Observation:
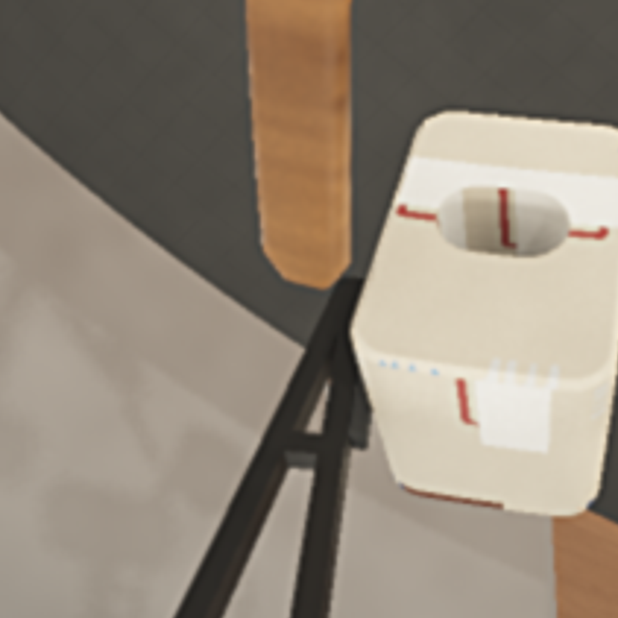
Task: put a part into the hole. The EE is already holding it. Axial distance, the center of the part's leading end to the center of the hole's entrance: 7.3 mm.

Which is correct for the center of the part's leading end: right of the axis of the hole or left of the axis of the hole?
Left

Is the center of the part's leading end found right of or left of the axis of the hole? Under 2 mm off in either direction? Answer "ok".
Left

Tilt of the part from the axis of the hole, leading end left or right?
Left

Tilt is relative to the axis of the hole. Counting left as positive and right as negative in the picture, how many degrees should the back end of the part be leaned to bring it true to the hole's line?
8°

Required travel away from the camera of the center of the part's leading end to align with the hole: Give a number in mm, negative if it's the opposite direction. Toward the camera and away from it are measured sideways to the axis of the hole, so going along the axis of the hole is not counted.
10.1

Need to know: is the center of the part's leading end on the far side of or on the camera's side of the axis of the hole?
Camera's side

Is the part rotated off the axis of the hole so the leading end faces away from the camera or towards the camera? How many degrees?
5° towards

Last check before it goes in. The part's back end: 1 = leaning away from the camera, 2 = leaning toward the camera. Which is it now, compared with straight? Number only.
1

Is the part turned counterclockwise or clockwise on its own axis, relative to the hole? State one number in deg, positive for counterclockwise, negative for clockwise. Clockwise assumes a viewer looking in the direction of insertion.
0

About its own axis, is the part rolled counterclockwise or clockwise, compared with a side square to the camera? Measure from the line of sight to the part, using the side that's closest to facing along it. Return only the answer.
Clockwise
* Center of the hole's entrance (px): [503, 220]
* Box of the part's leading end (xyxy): [282, 265, 333, 288]
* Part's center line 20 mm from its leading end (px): [301, 144]
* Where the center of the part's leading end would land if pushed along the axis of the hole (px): [318, 311]
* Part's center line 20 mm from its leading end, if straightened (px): [273, 158]
